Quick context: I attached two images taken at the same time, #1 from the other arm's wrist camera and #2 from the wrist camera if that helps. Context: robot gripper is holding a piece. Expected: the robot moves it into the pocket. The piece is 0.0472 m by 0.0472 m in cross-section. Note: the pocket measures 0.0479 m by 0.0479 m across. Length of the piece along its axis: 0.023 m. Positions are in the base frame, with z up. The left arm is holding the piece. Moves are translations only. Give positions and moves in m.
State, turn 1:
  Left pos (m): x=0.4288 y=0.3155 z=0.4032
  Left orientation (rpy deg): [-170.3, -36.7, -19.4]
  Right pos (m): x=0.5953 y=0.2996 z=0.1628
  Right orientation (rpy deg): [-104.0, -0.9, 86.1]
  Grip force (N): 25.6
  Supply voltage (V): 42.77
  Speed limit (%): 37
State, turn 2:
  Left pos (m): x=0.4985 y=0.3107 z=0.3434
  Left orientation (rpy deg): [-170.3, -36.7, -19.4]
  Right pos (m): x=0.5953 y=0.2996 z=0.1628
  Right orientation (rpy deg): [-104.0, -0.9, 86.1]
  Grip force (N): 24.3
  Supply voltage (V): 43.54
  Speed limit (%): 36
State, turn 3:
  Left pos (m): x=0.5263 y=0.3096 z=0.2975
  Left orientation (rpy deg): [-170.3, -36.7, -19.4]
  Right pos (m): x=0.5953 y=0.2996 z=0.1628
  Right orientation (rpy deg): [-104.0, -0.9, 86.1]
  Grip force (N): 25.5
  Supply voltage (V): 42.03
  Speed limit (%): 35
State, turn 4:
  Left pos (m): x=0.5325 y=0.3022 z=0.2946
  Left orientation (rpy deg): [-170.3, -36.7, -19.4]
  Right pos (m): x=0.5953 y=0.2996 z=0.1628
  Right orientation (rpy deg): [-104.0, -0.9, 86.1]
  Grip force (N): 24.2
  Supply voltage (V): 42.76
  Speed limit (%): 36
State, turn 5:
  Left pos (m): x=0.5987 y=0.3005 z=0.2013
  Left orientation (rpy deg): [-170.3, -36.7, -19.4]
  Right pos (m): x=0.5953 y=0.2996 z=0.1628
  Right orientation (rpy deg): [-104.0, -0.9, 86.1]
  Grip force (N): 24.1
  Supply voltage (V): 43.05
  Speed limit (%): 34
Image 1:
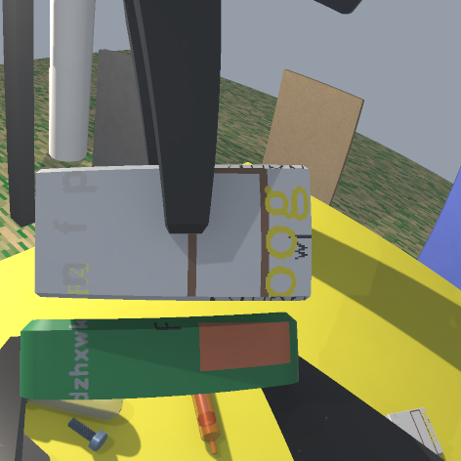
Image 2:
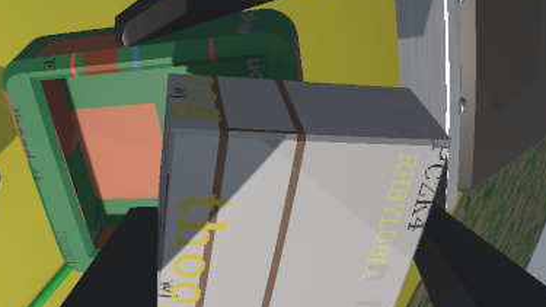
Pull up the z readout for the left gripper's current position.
0.2013
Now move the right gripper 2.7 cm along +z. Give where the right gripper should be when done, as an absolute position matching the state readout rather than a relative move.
x=0.5953 y=0.2996 z=0.1898
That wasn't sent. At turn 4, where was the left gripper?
x=0.5325 y=0.3022 z=0.2946
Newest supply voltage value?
43.05 V
